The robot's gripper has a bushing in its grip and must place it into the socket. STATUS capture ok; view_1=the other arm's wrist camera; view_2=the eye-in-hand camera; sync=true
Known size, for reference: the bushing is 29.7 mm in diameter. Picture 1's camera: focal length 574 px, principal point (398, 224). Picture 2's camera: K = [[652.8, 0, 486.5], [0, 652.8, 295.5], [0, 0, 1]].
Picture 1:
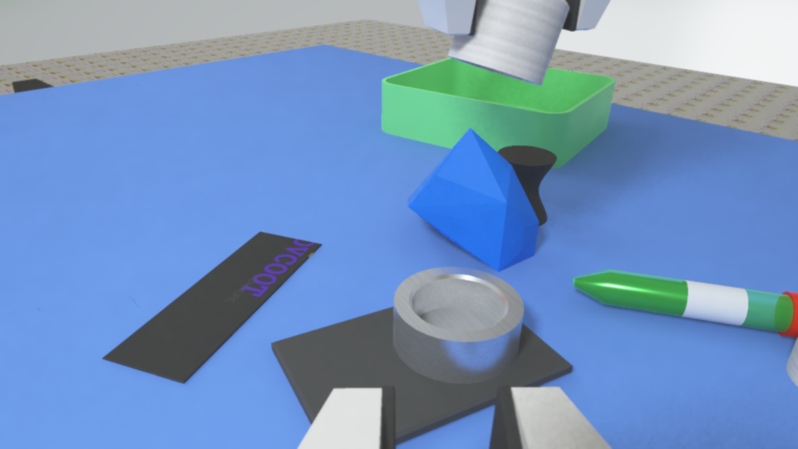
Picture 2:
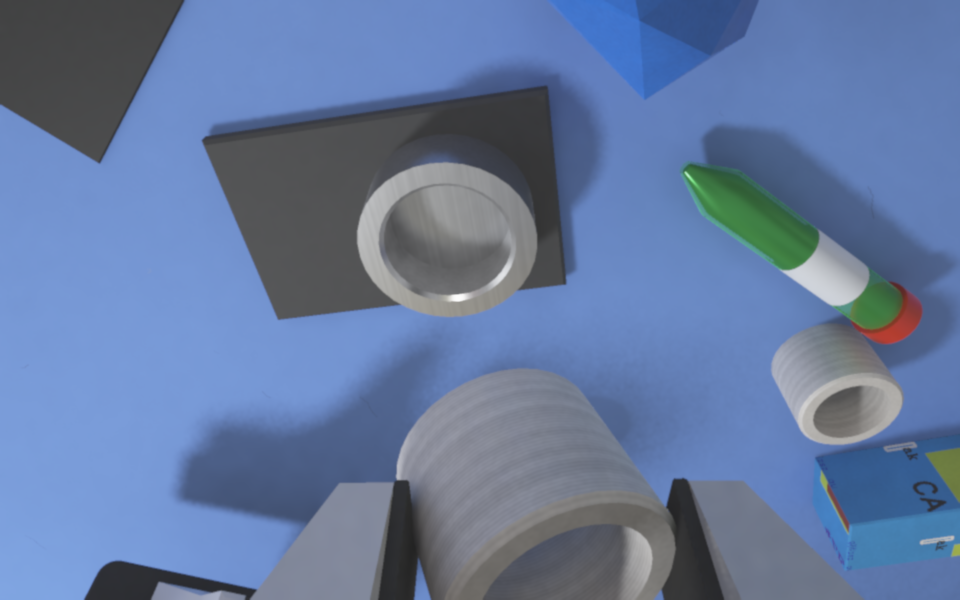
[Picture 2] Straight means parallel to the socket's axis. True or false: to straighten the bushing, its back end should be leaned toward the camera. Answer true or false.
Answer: false

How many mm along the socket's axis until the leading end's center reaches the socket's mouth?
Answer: 74.5 mm

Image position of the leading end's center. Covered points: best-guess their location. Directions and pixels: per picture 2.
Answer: (498, 454)

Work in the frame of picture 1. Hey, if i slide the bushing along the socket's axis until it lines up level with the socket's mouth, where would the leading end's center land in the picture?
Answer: (474, 279)

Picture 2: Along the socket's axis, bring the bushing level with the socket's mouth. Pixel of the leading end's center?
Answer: (493, 207)

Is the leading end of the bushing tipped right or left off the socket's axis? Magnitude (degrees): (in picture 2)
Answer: Left, 18°

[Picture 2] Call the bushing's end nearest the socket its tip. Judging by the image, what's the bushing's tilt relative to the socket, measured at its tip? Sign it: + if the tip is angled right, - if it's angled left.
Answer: -18°

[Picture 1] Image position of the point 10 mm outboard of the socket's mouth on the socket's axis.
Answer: (460, 275)

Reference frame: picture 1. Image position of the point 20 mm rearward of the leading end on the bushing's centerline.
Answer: (517, 3)

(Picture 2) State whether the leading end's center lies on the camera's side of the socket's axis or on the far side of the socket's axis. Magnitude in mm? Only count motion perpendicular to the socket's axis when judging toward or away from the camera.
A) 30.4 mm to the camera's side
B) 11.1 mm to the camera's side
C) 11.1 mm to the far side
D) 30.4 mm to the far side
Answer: B

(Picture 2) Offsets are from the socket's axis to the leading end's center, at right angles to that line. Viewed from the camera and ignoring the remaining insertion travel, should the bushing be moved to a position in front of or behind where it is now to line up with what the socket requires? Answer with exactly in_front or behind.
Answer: behind

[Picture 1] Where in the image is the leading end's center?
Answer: (494, 70)

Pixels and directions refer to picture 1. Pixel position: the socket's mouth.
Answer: (458, 300)

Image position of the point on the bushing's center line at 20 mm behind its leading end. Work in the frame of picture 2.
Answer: (555, 569)

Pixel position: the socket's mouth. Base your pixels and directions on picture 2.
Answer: (447, 245)

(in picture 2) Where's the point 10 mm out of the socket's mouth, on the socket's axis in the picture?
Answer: (445, 268)
